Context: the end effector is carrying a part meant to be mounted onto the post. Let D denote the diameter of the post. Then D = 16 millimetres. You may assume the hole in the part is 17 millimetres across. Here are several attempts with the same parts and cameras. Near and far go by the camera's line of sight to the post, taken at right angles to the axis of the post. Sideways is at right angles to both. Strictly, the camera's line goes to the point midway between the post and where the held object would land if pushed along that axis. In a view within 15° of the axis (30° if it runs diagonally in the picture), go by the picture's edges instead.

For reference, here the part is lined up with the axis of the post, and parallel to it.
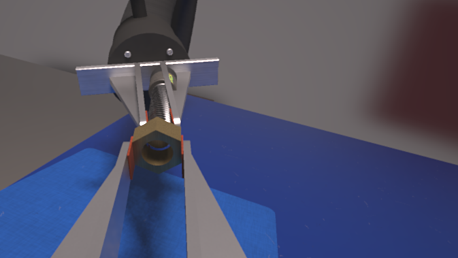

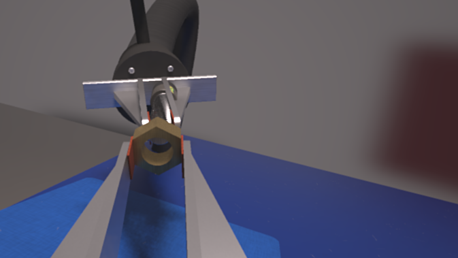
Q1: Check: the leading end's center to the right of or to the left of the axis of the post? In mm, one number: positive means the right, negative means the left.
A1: 0
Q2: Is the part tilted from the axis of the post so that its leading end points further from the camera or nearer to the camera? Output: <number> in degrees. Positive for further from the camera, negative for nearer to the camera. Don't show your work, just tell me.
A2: -1
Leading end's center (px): [158, 140]
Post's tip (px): [159, 133]
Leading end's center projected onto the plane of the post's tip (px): [159, 133]

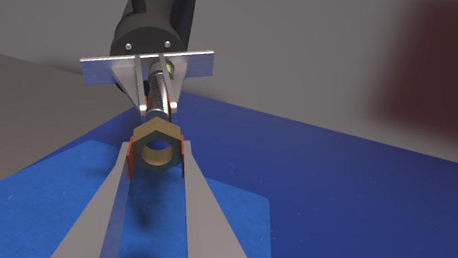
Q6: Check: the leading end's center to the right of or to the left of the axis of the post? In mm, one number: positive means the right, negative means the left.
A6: +2
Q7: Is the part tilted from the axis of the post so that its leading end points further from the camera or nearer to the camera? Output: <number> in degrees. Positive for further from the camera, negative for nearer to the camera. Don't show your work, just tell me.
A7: +1
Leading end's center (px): [157, 138]
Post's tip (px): [156, 120]
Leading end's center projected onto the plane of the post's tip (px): [159, 119]

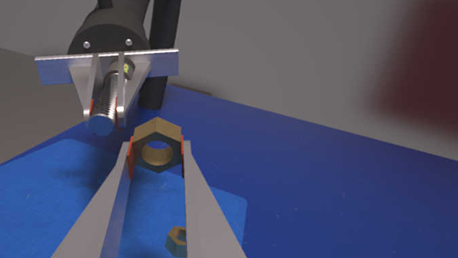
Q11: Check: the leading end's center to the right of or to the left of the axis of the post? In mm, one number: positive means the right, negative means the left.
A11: +34
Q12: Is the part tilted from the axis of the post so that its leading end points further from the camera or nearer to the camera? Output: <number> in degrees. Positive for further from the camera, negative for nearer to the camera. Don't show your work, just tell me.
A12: -2
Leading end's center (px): [158, 137]
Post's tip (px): [100, 125]
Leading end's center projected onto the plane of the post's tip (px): [159, 128]

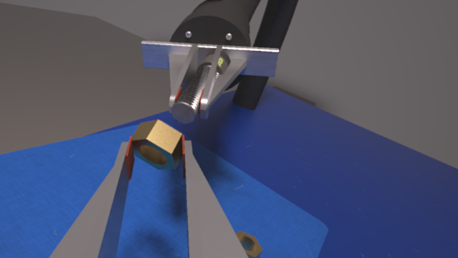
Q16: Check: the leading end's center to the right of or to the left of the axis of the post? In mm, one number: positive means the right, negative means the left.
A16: -2
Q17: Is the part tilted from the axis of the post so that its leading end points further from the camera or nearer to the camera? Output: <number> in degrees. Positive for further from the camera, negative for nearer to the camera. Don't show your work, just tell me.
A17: -17
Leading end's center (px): [163, 135]
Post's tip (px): [182, 113]
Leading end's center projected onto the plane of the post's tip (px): [175, 118]

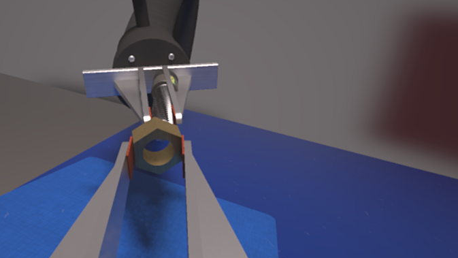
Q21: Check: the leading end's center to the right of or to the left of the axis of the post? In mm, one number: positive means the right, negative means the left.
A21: -3
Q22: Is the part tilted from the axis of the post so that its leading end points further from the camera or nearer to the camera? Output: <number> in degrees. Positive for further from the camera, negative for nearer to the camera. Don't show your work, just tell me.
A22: +2
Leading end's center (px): [155, 139]
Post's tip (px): [161, 131]
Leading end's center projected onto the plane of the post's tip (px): [156, 129]

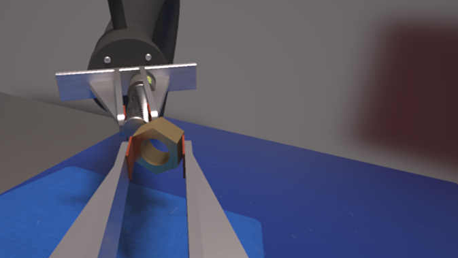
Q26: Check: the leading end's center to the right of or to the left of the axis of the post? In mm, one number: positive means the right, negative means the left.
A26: +16
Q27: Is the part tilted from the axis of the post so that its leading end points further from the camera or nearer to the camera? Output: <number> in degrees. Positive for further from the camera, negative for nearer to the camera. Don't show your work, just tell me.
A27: -4
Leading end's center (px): [163, 139]
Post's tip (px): [136, 129]
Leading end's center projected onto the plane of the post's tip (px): [163, 134]

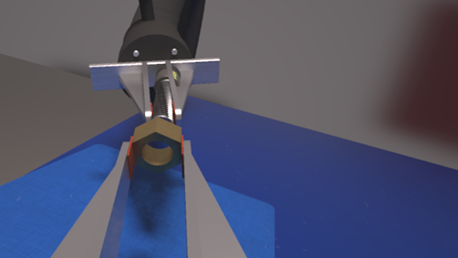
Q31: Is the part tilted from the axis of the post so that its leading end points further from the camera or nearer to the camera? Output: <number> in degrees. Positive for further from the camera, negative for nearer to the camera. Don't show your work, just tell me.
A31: -4
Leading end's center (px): [159, 137]
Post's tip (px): [161, 126]
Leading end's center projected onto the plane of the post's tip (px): [161, 118]
